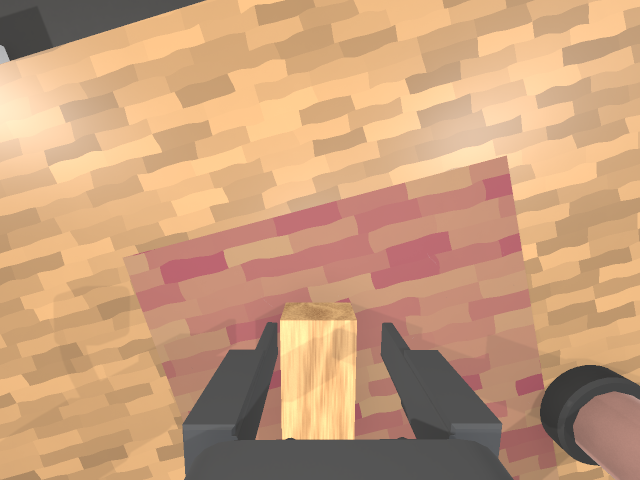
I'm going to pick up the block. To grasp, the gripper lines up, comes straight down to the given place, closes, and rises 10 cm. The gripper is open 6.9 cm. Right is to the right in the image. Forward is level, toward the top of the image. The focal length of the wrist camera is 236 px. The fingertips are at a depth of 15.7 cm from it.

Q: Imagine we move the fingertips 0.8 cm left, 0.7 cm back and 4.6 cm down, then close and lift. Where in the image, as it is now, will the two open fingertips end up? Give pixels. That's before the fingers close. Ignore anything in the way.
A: [277, 318] and [357, 318]

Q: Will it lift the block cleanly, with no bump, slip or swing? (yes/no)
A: yes

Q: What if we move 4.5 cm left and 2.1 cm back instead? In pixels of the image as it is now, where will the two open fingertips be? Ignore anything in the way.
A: [210, 369] and [313, 369]

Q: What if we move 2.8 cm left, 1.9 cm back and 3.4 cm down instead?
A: [250, 339] and [335, 339]
